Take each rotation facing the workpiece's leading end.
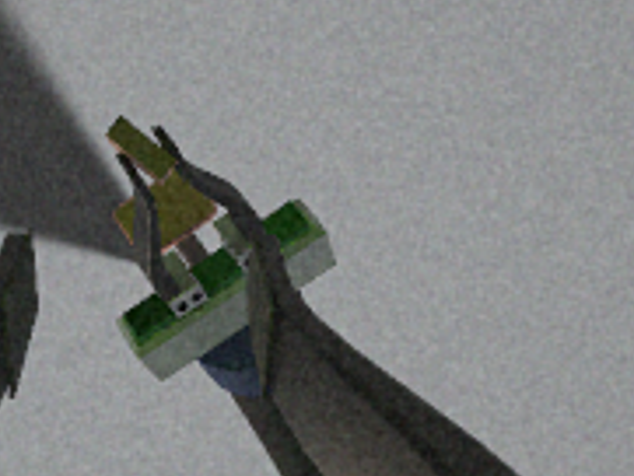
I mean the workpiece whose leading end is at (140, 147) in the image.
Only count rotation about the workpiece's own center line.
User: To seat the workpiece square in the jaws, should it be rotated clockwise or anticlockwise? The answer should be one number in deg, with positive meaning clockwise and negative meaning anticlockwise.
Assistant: 17
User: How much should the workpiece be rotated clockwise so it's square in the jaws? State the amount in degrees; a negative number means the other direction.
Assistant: 17
